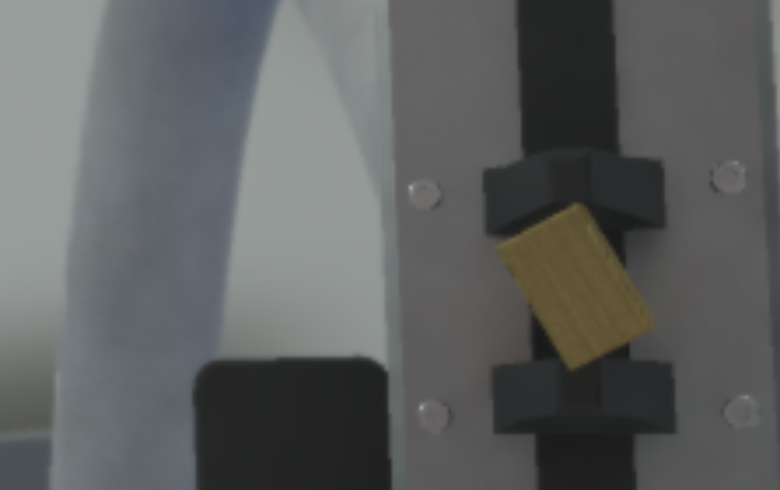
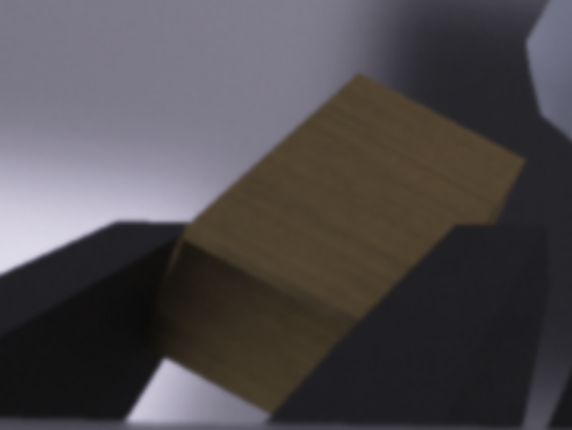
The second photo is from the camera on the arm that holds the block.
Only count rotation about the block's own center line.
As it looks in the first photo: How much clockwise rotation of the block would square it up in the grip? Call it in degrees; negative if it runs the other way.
27

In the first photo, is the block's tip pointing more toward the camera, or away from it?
toward

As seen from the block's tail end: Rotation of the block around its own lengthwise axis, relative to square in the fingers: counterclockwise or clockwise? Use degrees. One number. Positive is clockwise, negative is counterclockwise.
27
